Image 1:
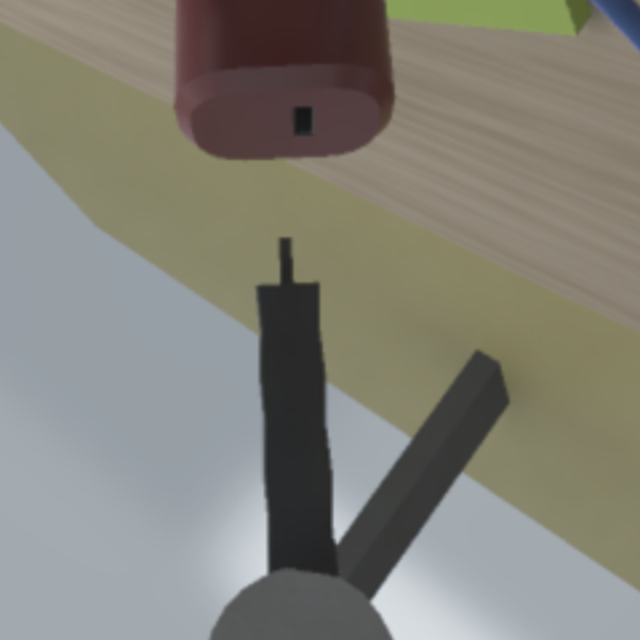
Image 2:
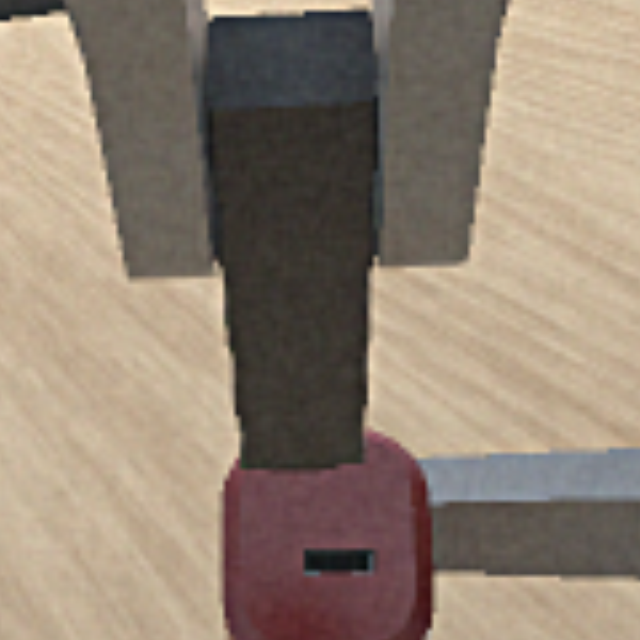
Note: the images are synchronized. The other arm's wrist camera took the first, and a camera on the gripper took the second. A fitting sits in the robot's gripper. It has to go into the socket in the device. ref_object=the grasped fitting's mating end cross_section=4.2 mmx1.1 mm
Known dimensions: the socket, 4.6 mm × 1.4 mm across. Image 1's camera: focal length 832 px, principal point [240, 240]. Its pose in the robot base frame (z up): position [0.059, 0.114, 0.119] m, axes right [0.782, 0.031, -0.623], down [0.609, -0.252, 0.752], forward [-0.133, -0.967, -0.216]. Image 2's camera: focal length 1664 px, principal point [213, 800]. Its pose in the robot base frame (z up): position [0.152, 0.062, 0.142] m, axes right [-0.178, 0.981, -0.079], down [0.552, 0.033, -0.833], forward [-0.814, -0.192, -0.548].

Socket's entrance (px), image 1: [303, 121]
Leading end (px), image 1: [285, 245]
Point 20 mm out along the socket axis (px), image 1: [315, 347]
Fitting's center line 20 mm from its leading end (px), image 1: [298, 490]
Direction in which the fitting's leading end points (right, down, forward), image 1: [-0.03, -0.93, 0.36]
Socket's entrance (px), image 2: [339, 561]
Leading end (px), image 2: [302, 464]
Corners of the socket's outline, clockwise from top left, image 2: [306, 553], [372, 551], [372, 569], [306, 572]
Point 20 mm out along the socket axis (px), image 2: [347, 414]
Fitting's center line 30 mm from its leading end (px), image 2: [293, 160]
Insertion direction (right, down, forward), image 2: [0.05, 0.29, 0.96]
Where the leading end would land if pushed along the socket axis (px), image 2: [302, 536]
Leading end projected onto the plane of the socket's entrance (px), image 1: [281, 137]

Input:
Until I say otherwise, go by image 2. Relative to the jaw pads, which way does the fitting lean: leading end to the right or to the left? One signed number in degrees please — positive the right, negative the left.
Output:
0

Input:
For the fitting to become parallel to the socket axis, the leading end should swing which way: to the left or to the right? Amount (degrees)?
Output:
Left, 1°

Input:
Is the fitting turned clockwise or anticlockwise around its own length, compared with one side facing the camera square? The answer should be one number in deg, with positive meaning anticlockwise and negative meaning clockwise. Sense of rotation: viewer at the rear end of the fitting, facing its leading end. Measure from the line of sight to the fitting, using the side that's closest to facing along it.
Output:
0

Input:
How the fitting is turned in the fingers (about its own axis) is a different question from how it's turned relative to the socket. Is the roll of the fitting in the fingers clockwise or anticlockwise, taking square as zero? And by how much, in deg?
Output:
0°

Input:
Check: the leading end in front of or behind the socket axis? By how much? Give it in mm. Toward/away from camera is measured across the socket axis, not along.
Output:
Behind, 2 mm

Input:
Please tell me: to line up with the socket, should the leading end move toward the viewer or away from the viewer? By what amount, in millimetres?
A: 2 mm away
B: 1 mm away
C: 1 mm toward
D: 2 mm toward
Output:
D

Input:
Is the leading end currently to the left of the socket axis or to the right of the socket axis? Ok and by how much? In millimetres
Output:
Left, 3 mm

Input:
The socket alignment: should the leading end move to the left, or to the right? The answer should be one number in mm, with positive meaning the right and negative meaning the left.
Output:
3

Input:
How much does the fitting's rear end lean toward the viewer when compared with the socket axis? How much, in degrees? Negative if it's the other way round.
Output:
1
